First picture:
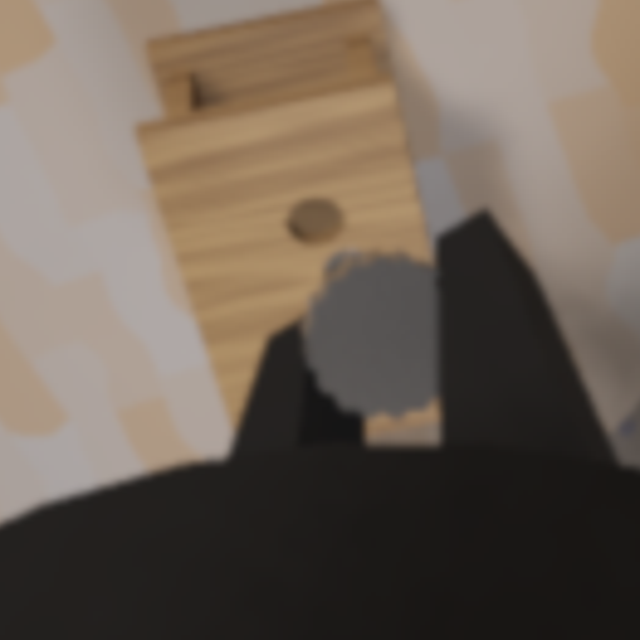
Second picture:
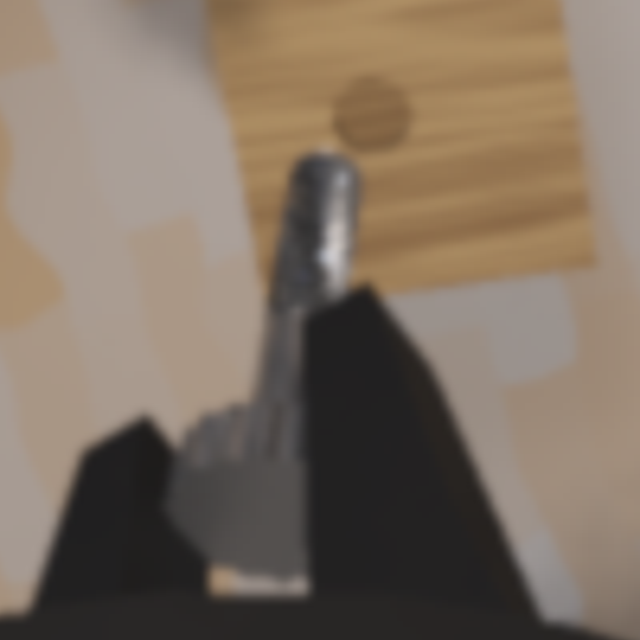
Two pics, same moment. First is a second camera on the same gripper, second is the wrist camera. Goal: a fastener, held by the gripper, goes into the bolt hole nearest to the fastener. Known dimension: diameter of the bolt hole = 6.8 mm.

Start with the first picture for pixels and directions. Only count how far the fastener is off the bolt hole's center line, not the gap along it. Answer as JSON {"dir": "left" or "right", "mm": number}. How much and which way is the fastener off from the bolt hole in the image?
{"dir": "right", "mm": 3}
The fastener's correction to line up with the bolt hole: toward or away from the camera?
Away
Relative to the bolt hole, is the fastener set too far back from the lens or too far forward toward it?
Too far forward toward the lens, 1 mm.
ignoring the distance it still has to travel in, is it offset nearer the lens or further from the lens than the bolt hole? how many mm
nearer the lens, 1 mm
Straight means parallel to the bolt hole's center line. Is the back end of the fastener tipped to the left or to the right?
right
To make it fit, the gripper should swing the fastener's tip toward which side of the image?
Right
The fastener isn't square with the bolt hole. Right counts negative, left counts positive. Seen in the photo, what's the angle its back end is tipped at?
-4°
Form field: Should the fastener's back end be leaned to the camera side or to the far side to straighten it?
The back end should be leaned 27° to the far side.
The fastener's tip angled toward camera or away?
away
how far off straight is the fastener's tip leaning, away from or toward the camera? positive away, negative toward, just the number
+27°
